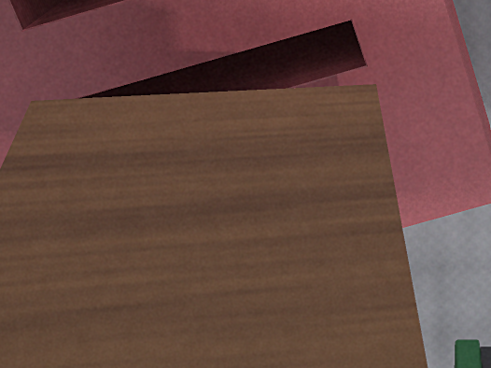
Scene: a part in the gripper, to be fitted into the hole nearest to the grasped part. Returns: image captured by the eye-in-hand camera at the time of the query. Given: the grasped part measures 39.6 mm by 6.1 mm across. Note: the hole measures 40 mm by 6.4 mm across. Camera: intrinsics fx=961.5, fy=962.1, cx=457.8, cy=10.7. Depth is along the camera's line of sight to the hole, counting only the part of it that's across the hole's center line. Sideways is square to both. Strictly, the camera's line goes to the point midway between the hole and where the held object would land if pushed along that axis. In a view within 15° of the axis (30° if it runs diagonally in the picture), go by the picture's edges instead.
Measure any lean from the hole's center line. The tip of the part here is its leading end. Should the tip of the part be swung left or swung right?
It should be swung right.

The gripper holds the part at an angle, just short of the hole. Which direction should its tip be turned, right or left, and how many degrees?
Right, 11.1 degrees

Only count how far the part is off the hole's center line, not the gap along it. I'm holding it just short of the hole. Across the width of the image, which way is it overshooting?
To the right.

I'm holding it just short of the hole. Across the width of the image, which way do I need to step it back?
To the left.

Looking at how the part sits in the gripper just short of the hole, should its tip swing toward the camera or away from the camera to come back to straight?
Its tip should swing 4.4° away from the camera.

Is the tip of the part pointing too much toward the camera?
Yes

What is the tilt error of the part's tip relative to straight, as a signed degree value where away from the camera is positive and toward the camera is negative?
-4.4°

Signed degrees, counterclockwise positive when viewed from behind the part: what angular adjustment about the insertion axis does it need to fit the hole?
+17.2

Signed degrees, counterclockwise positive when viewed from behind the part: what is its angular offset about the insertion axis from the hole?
-17.2

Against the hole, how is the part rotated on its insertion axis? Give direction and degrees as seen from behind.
Clockwise 17.2°
